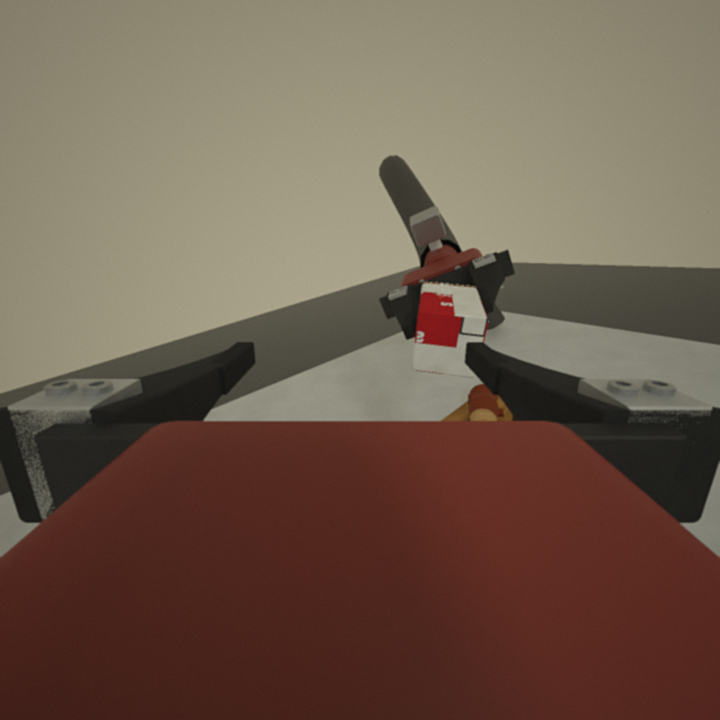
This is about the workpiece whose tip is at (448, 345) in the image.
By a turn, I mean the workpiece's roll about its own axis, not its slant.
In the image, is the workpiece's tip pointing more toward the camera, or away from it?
toward

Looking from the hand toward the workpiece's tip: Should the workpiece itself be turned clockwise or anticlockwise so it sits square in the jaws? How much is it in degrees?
27 degrees clockwise

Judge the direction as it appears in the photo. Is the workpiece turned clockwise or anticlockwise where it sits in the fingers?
clockwise
